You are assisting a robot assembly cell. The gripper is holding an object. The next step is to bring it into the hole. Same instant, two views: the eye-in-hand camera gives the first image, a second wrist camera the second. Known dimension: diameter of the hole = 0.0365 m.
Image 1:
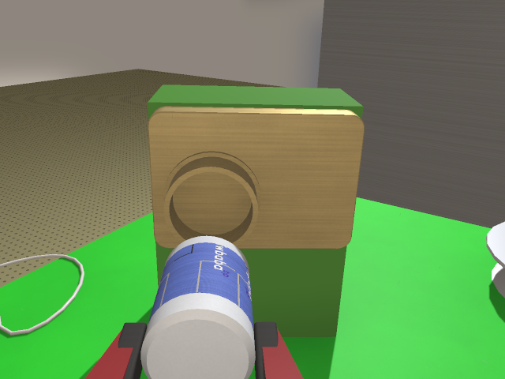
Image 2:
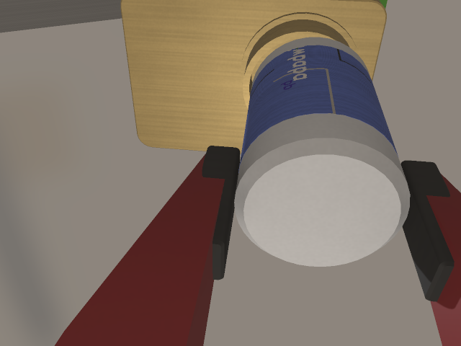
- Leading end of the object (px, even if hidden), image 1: (207, 272)
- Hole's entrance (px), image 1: (211, 211)
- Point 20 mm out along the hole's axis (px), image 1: (209, 232)
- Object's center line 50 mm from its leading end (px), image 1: (198, 360)
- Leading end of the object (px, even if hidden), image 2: (309, 91)
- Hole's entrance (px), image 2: (300, 89)
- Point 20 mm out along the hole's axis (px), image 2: (301, 116)
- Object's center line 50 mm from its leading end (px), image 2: (319, 213)
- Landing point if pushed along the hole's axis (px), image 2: (305, 55)
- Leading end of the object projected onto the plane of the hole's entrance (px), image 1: (210, 237)
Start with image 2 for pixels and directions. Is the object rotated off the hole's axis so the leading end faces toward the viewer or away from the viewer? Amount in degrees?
Toward, 2°
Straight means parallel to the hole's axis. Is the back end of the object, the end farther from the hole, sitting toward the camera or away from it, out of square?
Away from it
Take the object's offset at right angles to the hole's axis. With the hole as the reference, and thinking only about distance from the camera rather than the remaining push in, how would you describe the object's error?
Closer to the camera than the target
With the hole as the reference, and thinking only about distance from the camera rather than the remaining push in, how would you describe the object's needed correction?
Further from the camera
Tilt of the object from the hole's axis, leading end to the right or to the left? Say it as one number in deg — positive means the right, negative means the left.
0
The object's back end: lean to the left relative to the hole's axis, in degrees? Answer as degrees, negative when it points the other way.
0
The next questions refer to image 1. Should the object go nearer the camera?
Yes
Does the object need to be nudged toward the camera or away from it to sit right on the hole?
Toward it
